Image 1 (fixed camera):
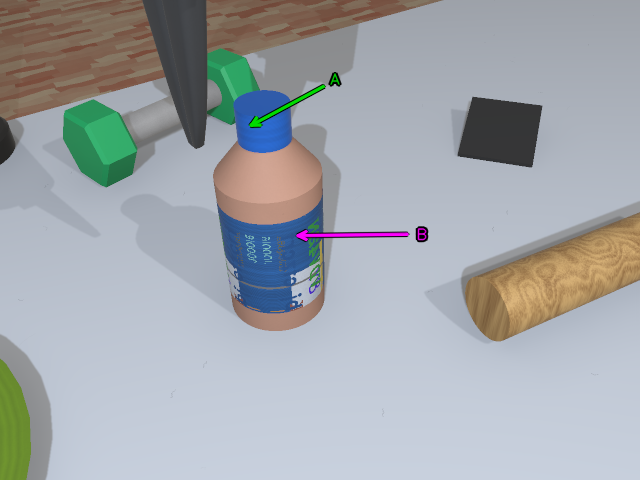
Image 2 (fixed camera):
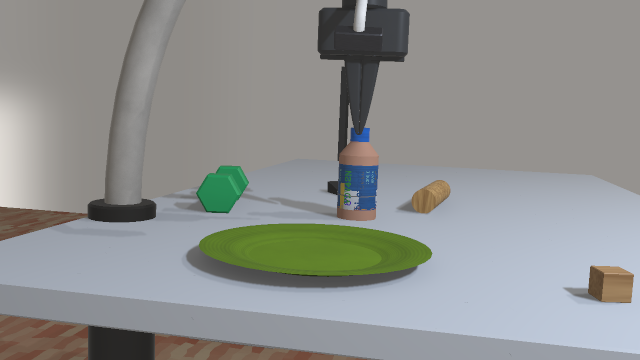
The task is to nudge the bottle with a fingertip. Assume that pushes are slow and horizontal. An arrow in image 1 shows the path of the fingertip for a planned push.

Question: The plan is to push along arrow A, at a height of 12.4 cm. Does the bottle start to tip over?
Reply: Yes.

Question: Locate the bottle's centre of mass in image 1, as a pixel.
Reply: (272, 227)
